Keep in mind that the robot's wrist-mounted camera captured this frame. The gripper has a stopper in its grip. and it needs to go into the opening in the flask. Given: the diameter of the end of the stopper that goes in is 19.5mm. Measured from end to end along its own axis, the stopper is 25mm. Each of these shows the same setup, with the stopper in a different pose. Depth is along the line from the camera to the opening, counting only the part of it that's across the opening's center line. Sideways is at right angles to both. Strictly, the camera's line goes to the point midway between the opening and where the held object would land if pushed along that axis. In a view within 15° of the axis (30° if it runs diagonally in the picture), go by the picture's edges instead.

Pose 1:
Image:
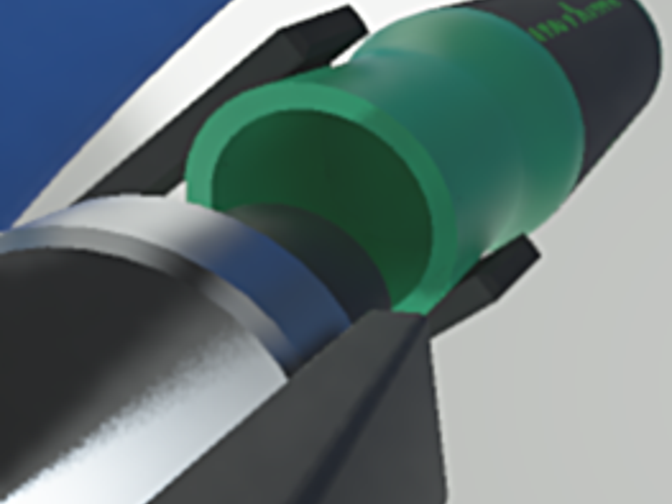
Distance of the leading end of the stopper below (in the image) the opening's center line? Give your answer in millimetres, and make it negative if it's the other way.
5.1
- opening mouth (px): (322, 219)
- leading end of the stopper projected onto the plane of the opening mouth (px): (331, 272)

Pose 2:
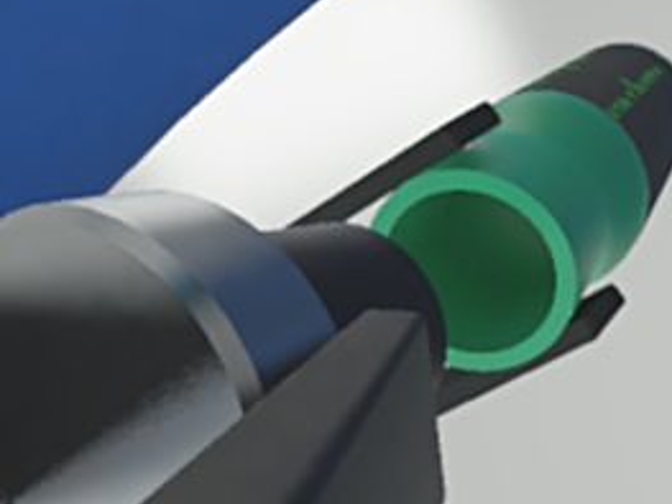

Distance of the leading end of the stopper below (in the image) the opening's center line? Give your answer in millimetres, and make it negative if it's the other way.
-5.3
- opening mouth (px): (470, 274)
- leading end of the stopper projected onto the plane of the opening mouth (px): (465, 230)

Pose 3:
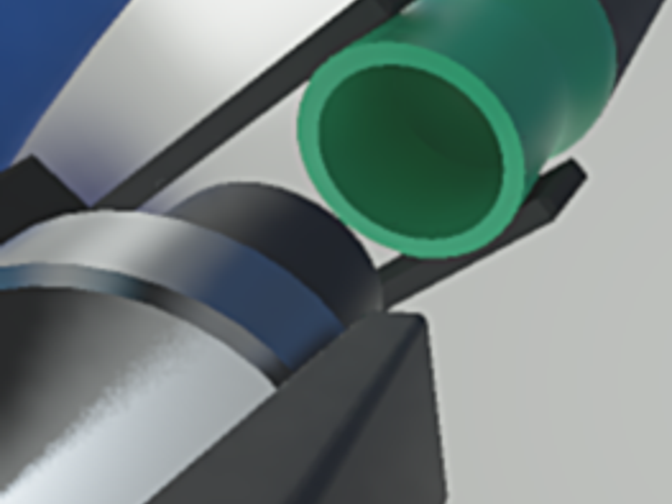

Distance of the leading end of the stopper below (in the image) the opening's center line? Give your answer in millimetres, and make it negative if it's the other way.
0.0

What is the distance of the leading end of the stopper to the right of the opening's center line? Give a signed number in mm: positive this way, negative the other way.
-1.8
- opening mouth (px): (411, 156)
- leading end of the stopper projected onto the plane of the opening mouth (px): (396, 156)

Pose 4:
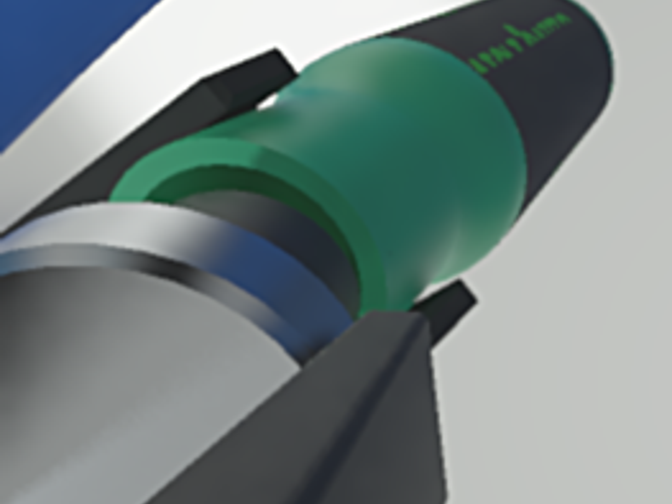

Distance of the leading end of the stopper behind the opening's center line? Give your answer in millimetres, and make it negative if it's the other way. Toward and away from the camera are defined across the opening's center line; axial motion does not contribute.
-2.3
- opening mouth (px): (247, 274)
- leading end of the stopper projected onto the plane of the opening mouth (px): (274, 271)

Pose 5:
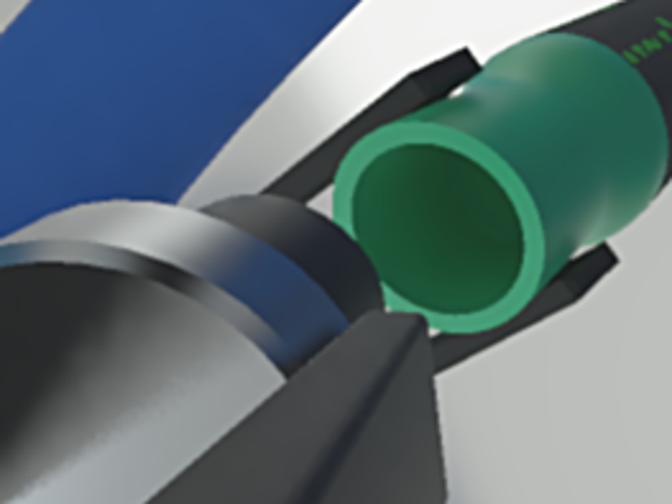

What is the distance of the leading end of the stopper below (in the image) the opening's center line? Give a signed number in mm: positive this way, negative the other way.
-3.5
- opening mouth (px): (437, 232)
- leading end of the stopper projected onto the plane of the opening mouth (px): (425, 200)

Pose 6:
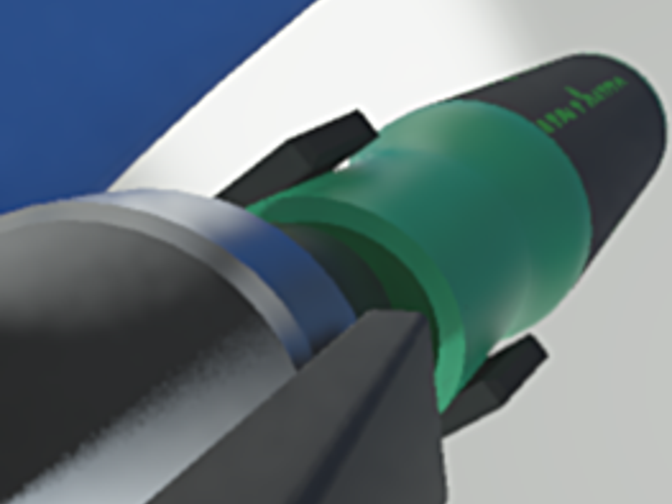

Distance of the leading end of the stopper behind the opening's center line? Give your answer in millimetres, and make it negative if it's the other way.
0.4

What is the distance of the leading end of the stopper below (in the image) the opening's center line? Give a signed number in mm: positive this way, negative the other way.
-2.2
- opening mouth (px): (328, 330)
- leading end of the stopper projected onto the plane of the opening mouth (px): (307, 313)

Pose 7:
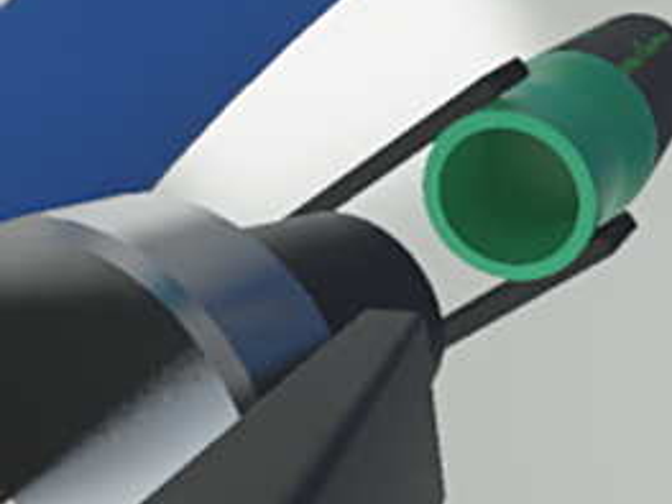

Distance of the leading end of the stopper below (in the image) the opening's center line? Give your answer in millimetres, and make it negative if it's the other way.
-5.2

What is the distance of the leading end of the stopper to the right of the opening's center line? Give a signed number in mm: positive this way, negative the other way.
3.5
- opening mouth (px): (509, 198)
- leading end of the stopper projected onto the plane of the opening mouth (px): (529, 162)
